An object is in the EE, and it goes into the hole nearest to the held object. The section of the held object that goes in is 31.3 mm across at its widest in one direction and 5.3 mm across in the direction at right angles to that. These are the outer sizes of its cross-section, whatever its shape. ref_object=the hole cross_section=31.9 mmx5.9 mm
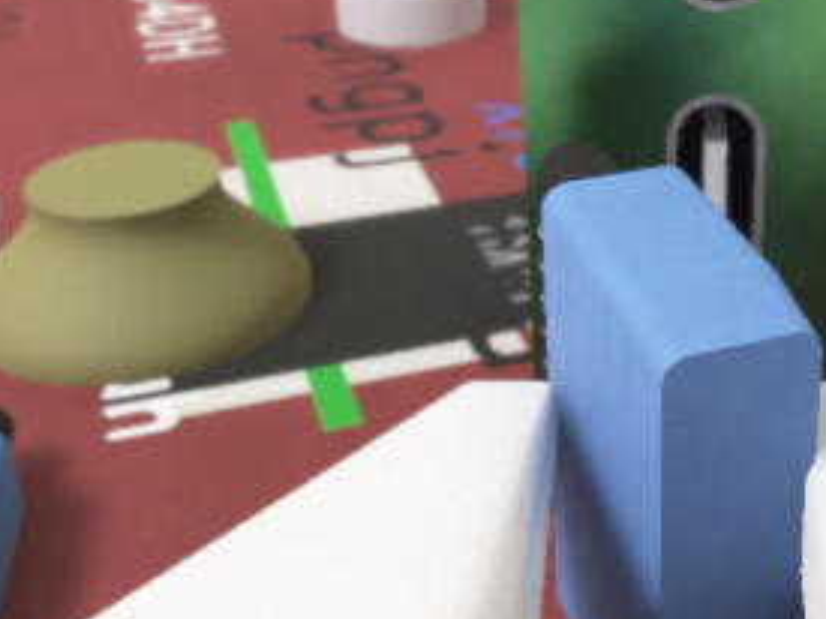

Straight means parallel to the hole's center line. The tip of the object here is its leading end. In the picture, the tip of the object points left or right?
left

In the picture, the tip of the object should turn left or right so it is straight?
right

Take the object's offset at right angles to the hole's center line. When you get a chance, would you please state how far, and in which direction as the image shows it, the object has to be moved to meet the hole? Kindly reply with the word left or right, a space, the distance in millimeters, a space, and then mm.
right 10.3 mm

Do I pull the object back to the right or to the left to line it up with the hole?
right

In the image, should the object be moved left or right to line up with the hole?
Right

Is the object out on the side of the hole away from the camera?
No

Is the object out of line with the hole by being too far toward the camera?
Yes

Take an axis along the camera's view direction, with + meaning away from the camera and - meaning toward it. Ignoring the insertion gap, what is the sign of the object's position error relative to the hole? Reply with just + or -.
-
